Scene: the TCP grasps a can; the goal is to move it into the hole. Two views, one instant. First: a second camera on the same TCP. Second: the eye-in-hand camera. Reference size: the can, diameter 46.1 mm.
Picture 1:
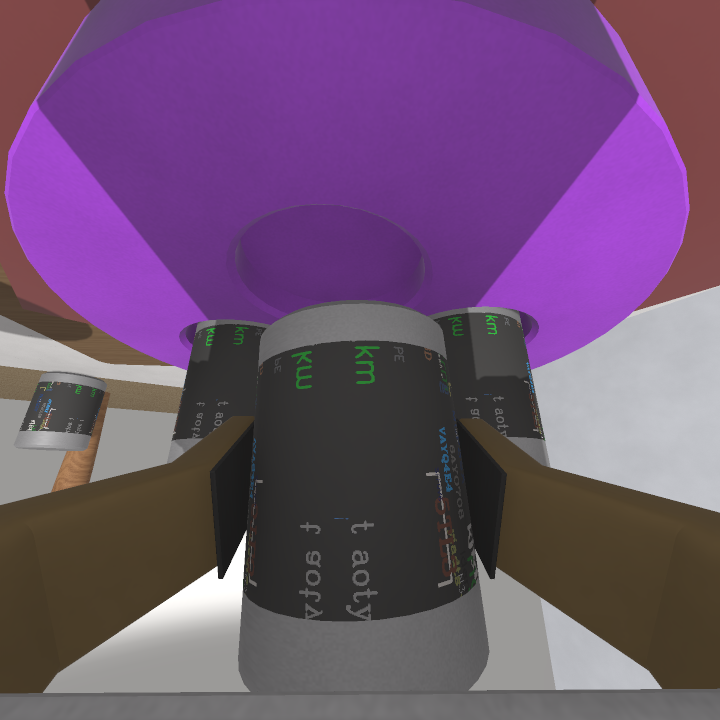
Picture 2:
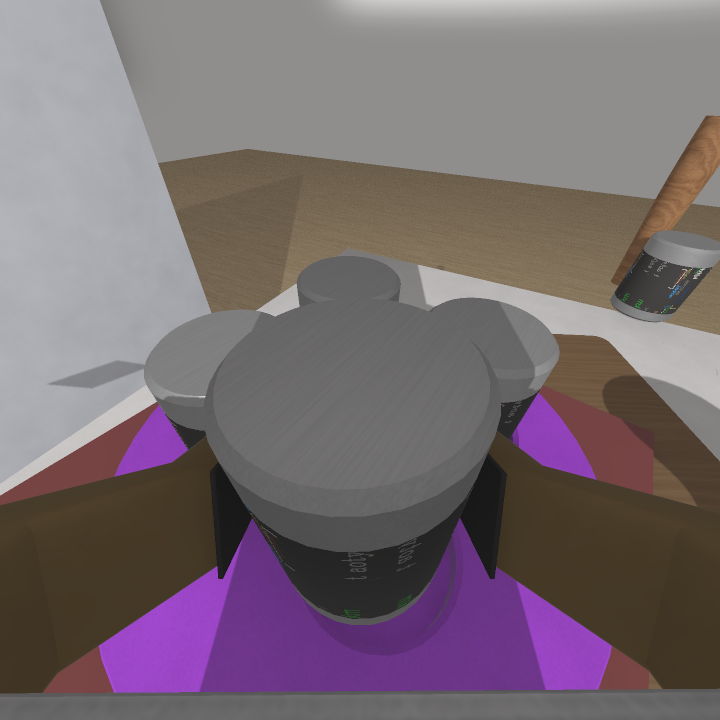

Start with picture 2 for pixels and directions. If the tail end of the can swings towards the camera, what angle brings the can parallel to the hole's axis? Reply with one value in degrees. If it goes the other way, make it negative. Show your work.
If it were straight, the can would be seen about 20° from end-on
It's seen about 21° from end-on
Its tail end leans 21 - 20 = 1° away from the camera, so its leading end points towards the camera
Answer: 1
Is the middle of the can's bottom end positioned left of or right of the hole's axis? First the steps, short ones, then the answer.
Leading end at (361, 524), hole at (378, 539)
Gap along the axis ≈ 18.1 mm
Pushed straight in, it lands at (359, 545)
Its miss has a component of 17.3 px left
Scale that way ≈ 2.97 px/mm
Offset = 17.3 / 2.97 = 5.8 mm
Answer: Left
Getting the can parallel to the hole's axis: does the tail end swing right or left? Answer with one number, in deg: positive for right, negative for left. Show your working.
Leading end at (361, 524)
50 mm back along its center line: (354, 416)
If it were straight, that would be at (368, 422)
The difference has a component of 14.7 px left
At about 5.3 px/mm, that's 14.7 / 5.3 = 2.8 mm
Its tail end leans asin(2.8 / 50) = 3° that way, so its leading end points right
Answer: 3
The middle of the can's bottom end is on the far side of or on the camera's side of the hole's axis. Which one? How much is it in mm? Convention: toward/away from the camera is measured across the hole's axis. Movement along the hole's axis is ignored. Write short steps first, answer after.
Picture 2: leading end at (361, 524), hole at (378, 539)
Picture 1: leading end at (352, 341), hole at (332, 285)
Let g be the gap along the axis, d the offset away from picture 2's camera, and s the offset to the right in picture 2
s ≈ -5.8 mm
In picture 2 it looks 2.6 mm out along the axis: 0.31 g + 0.95 d + 0.07 s = 2.6
In picture 1 it looks 13.7 mm out along the axis: 0.83 g + 0.56 d - 0.04 s = 13.7
Solving: g = 18.1 mm, d = -2.7 mm
Answer: Camera's side, 2.7 mm
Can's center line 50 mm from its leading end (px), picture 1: (361, 561)
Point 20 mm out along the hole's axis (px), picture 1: (329, 349)
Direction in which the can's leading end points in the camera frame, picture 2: [0.03, 0.76, 0.65]
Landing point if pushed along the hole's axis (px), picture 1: (353, 282)
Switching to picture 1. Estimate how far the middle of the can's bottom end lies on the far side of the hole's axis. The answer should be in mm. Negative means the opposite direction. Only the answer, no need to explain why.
-2.0
